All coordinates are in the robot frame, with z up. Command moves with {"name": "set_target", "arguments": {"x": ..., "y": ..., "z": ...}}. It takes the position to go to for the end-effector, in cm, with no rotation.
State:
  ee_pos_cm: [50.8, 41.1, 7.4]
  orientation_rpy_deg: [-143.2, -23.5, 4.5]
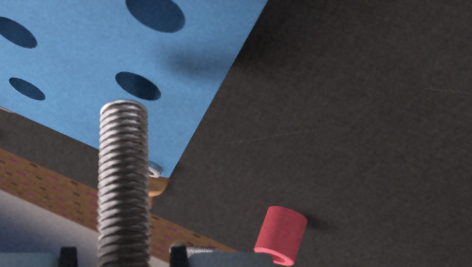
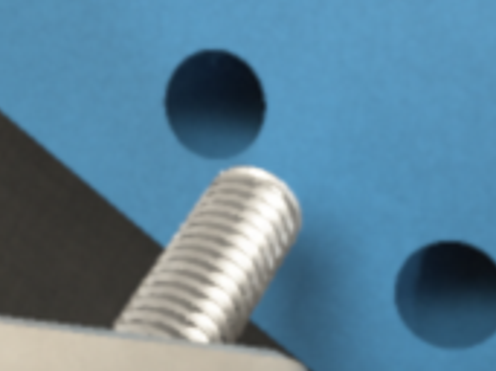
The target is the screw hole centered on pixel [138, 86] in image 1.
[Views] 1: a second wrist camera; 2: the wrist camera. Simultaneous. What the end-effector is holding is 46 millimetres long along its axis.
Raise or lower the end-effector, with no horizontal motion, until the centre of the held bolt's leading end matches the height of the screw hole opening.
{"name": "set_target", "arguments": {"x": 50.8, "y": 41.1, "z": 6.4}}

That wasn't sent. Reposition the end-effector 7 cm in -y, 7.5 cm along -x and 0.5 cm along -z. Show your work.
Now at [50.8, 41.1, 7.4]
Move by [-7.5, -7.0, -0.5]
x: 50.8 - 7.5 = 43.3
y: 41.1 - 7.0 = 34.1
z: 7.4 - 0.5 = 6.9
Answer: {"name": "set_target", "arguments": {"x": 43.3, "y": 34.1, "z": 6.9}}
